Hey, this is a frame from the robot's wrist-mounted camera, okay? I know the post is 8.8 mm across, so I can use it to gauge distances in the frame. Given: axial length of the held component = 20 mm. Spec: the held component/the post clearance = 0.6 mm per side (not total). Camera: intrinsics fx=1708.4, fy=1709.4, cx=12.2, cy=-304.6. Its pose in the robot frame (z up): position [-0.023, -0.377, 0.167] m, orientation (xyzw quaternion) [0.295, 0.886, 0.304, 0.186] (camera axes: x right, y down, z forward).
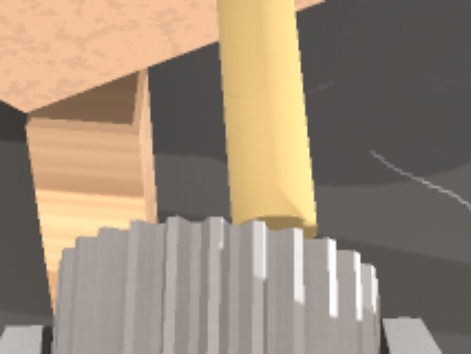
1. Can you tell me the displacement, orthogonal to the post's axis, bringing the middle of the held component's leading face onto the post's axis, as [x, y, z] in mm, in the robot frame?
[-7.8, -0.1, 0.0]

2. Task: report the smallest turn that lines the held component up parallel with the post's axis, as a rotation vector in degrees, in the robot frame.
[-1, -5, 1]

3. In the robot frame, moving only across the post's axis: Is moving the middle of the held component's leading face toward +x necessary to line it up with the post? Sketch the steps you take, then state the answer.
Move to the right ≈ 6.4 mm, along [-0.84, 0.54, -0.11]
Move further from the camera ≈ -4.3 mm, along [0.55, 0.82, -0.17]
x: 6.4 × -0.84 + -4.3 × 0.55 = -7.7 mm
Answer: no

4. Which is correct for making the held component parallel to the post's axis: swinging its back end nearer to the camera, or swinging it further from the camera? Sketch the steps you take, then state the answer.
If it were straight, the held component would be seen about 69° from end-on
It's seen about 71° from end-on
Its back end leans 71 - 69 = 2° further from the camera, so its leading end points nearer to the camera
Answer: nearer

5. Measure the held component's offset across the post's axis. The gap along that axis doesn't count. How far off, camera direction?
4.3 mm too far from the camera.

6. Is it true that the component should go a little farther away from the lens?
No

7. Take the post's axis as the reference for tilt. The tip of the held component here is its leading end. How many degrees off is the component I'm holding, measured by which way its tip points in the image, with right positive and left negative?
5°

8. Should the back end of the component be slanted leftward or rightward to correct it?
It should be slanted rightward.

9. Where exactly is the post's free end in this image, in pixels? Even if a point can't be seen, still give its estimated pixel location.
[274, 232]

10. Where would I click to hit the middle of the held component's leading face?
[216, 274]

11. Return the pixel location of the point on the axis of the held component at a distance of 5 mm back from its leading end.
[215, 322]

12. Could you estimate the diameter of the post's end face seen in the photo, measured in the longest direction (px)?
84 px

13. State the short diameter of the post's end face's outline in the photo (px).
33 px

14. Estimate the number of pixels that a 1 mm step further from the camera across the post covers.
3.8

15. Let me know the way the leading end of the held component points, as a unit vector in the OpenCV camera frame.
[0.09, -0.80, 0.60]

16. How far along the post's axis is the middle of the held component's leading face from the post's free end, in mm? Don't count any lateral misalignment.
2.6 mm

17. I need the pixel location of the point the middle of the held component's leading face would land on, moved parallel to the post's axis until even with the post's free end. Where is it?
[214, 250]

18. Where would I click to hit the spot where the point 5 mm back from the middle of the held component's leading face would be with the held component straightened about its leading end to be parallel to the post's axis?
[219, 321]
